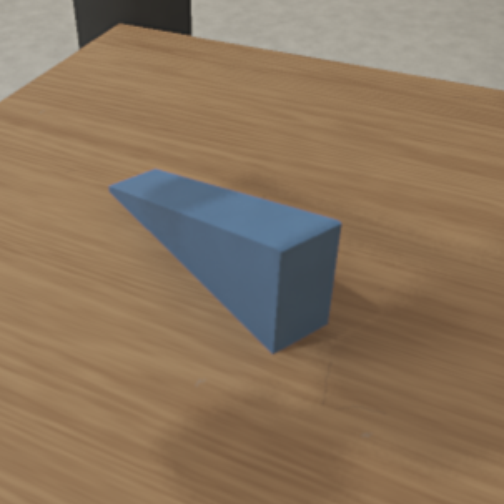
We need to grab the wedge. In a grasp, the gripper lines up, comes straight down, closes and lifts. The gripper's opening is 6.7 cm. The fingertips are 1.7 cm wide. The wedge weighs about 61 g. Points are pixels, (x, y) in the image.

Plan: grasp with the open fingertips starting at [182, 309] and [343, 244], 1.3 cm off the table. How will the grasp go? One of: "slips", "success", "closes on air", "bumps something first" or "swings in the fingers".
success
